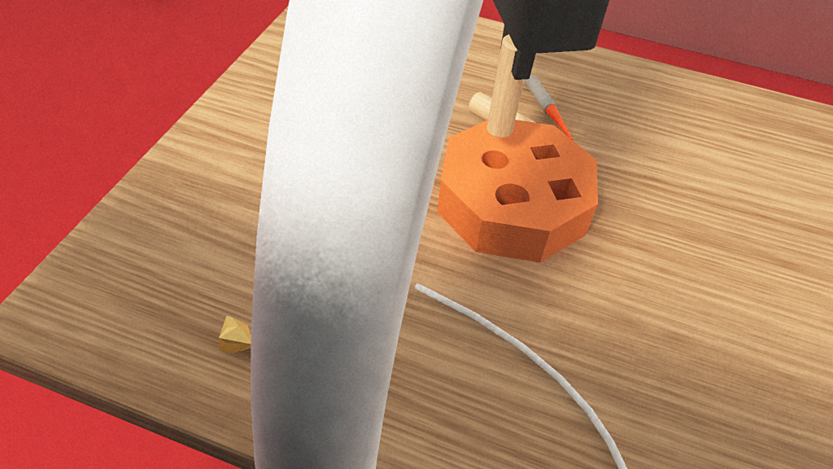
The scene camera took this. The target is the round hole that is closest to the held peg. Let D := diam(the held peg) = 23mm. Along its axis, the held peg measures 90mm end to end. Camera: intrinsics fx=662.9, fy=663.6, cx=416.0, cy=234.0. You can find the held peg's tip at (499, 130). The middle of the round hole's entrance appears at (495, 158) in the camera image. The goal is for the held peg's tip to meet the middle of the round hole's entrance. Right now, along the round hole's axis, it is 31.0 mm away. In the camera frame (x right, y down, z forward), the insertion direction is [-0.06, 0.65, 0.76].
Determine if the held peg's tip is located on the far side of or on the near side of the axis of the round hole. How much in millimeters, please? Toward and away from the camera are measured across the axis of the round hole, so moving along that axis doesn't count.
1.7 mm to the far side
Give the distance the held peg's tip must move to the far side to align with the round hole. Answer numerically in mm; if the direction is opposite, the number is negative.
-1.7
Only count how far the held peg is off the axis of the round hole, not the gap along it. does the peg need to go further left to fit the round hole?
no
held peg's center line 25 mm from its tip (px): (504, 107)
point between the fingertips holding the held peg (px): (514, 62)
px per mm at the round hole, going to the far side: 0.7
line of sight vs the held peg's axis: 50°
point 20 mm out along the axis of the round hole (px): (498, 141)
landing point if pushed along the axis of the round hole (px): (494, 156)
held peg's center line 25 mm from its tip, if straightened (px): (504, 107)
